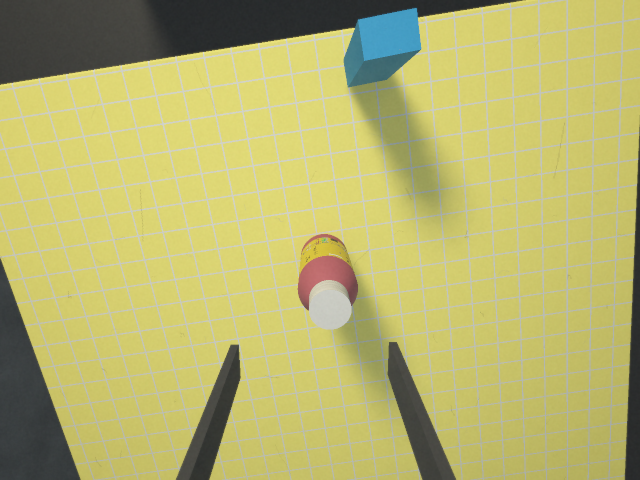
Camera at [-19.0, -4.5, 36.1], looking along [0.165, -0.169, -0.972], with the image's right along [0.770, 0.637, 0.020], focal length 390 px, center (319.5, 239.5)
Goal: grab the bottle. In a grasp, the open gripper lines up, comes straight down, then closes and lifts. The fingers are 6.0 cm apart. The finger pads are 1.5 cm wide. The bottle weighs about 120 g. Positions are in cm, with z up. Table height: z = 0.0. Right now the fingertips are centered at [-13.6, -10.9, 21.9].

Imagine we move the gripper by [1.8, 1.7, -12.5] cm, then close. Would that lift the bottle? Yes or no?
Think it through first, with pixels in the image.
Open fingertips: [305, 264] and [389, 263]
Their height above the table: 9.3 cm
Way in: clear.
The fingers overlap it by 1.0 cm from their tips.
They meet a corner or a slope.
That's too steep for friction to hold.
Answer: No
